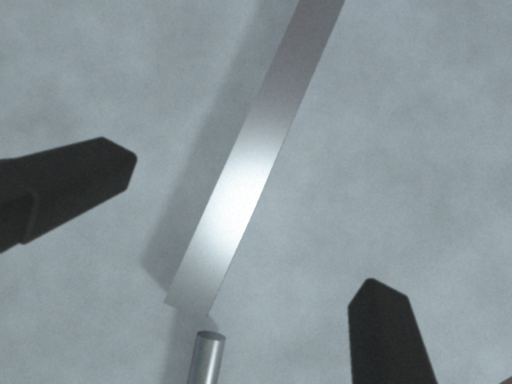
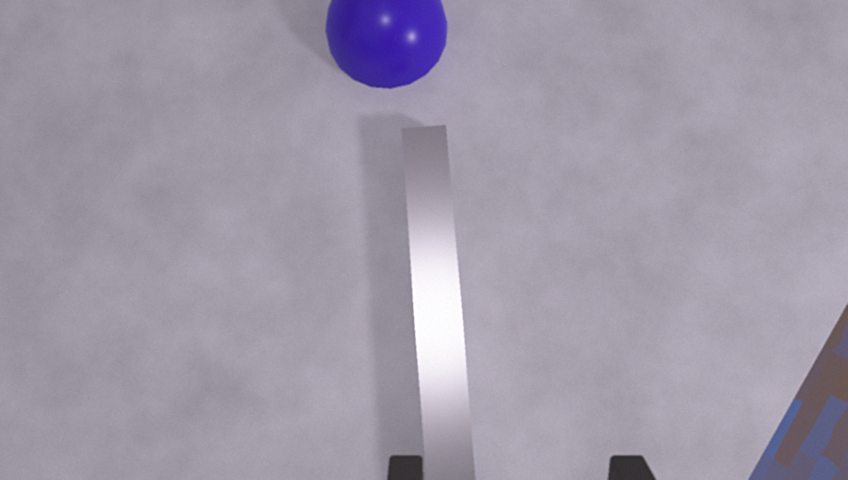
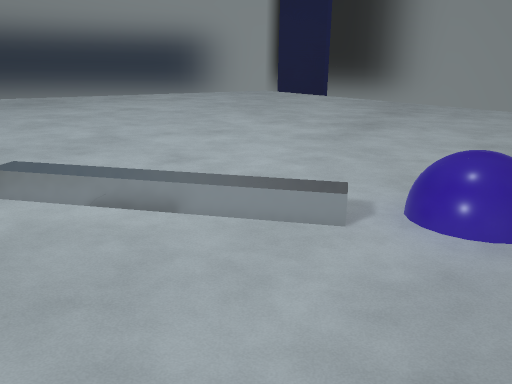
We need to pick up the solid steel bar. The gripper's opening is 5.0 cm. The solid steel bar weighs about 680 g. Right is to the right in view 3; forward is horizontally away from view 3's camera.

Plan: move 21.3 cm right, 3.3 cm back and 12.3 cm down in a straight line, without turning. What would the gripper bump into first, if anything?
The dome
